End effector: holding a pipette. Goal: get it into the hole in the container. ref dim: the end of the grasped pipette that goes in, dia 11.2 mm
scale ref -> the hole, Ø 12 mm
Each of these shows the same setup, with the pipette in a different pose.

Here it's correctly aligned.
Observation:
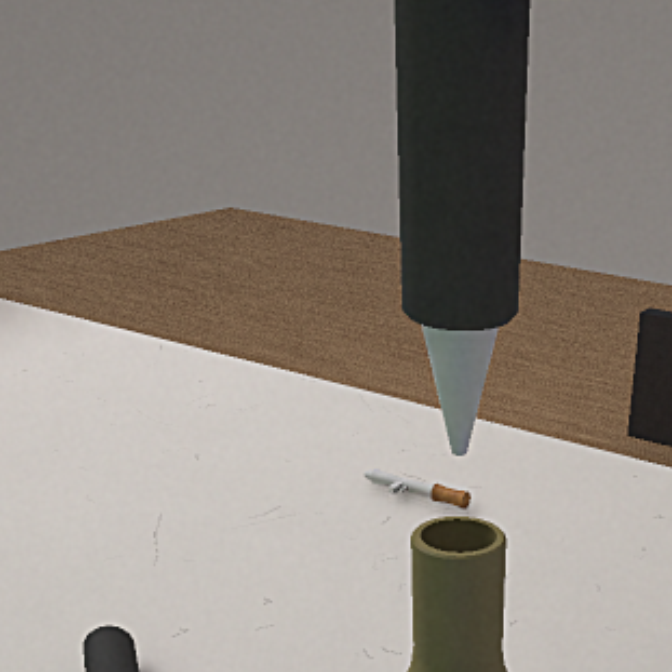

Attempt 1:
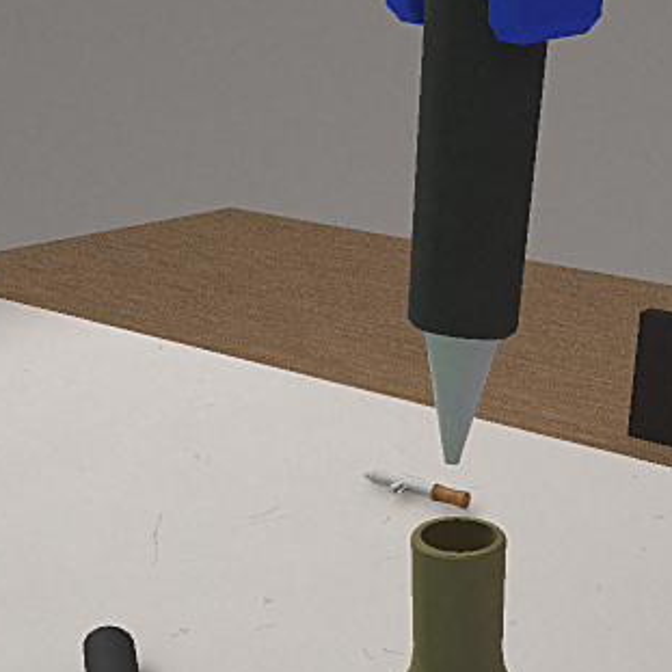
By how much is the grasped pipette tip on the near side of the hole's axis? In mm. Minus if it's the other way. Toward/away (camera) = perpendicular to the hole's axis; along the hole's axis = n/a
-4.5

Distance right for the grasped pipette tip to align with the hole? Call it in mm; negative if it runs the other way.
1.2

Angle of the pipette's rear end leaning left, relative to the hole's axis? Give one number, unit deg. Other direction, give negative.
-4

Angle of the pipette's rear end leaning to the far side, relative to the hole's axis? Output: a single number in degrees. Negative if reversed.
6

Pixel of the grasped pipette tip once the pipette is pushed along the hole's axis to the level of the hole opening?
(451, 522)

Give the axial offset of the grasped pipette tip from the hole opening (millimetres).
10.0

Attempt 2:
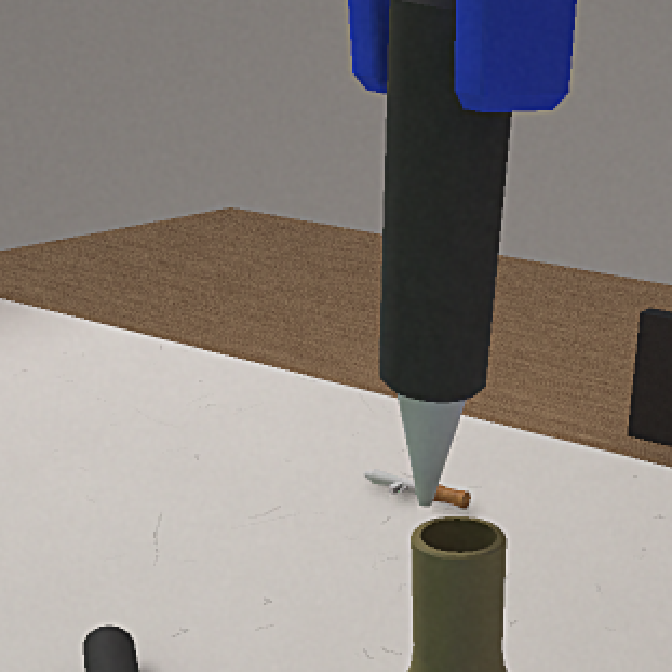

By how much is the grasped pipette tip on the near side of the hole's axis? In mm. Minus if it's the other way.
-7.4

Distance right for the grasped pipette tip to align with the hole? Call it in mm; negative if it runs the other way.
5.3

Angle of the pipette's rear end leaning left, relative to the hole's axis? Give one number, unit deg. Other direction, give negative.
-4

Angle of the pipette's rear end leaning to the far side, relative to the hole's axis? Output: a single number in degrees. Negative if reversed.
-3

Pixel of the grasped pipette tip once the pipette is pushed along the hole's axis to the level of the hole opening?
(425, 514)

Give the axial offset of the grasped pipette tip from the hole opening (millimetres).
2.0

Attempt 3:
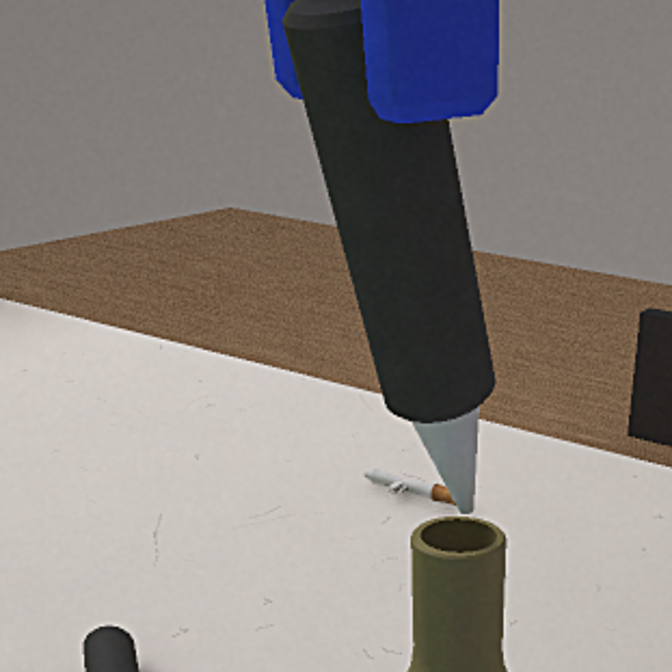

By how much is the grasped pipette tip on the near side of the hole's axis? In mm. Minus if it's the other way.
-0.7

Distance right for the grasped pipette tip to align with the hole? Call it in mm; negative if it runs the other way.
-1.2

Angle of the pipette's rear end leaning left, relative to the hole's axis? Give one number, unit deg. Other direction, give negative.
11

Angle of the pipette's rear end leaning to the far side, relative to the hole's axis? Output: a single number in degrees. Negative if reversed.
-10

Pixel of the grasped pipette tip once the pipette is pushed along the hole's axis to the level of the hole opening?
(466, 533)

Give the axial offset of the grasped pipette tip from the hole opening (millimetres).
3.9

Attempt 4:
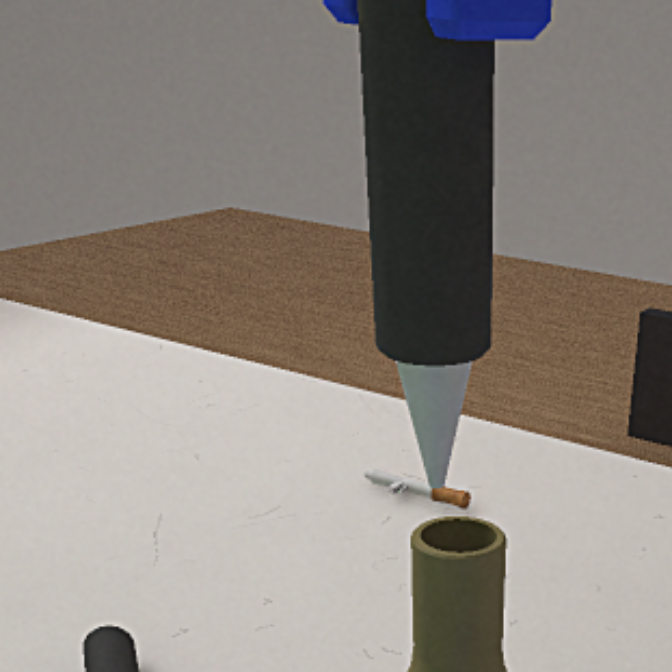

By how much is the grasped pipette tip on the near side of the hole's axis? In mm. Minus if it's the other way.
2.4

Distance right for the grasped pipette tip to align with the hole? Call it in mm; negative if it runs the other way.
3.4

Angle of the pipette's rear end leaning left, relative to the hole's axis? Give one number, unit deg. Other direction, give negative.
1

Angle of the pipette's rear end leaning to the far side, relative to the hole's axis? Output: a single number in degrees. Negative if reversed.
1

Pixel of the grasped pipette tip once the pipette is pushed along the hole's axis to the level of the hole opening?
(437, 541)

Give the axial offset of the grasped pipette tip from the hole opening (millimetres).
9.2

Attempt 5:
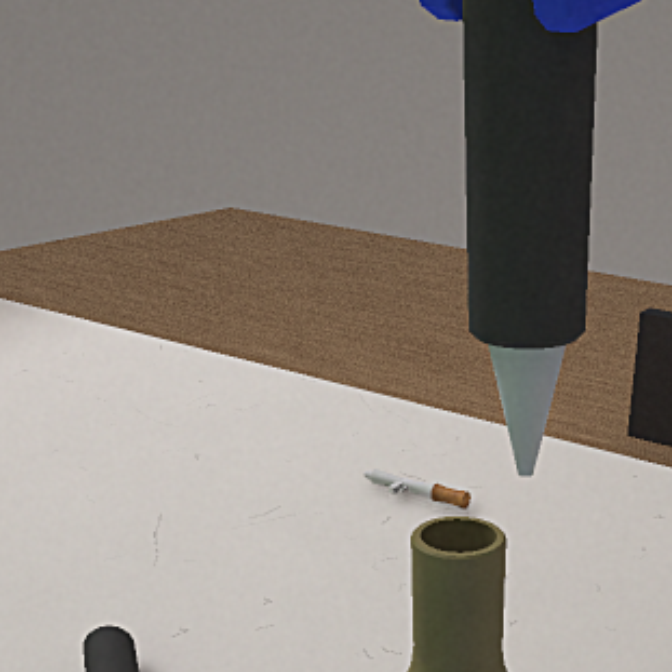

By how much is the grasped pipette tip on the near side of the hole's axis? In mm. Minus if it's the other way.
3.4

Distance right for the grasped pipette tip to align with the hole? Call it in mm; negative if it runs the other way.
-9.9

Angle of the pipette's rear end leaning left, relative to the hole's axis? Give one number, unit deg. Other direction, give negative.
2

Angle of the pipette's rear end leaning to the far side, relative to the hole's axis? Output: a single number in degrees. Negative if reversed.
3

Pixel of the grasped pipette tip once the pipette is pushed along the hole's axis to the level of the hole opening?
(522, 547)

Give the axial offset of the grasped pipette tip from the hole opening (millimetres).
11.8

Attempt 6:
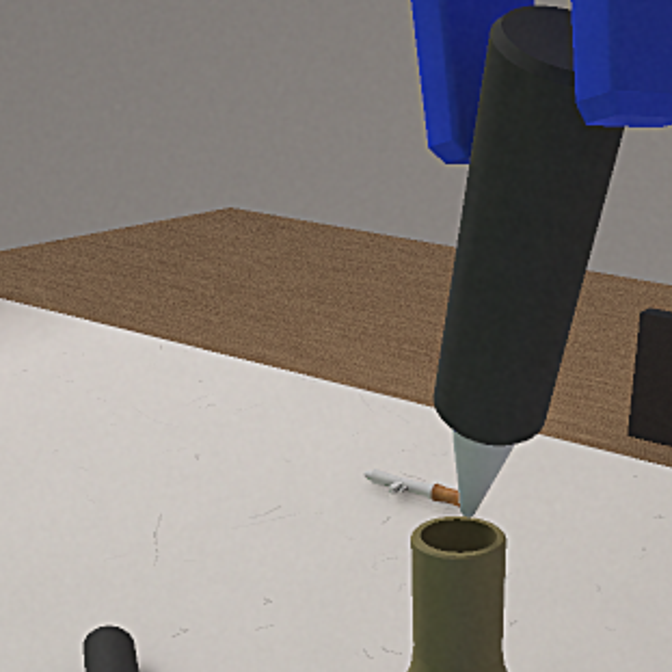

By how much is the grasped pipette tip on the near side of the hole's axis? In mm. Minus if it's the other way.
-1.0

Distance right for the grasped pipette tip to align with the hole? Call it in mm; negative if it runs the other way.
-1.4

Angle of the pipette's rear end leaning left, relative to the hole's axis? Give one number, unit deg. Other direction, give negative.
-8

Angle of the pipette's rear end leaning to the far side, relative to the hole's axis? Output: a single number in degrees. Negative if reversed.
-20

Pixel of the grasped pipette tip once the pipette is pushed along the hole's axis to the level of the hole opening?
(467, 532)

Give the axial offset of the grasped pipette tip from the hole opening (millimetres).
3.5

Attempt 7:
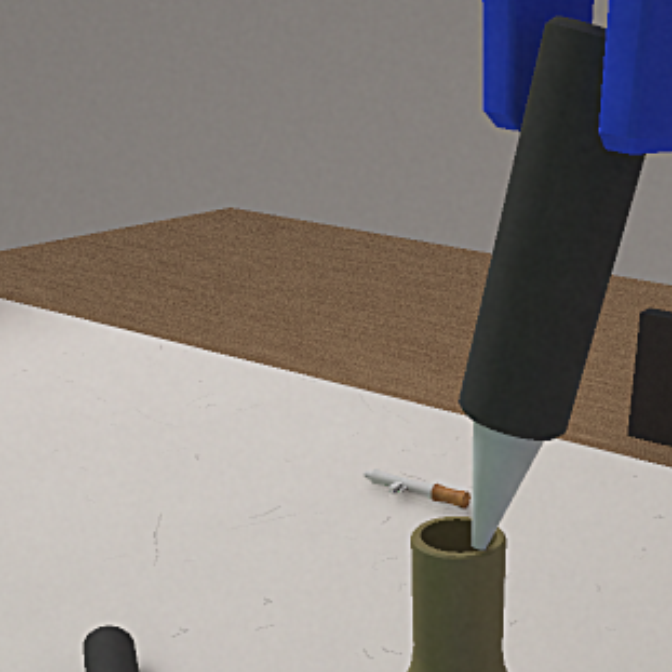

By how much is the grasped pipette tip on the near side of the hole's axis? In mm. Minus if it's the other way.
4.6

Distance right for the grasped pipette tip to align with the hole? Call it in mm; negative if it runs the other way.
-3.1

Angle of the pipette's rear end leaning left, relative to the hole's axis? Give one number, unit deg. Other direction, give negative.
-13

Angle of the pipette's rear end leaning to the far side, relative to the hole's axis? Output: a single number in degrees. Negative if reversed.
4

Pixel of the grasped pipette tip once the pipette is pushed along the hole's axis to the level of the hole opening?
(478, 548)

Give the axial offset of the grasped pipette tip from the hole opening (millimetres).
0.4
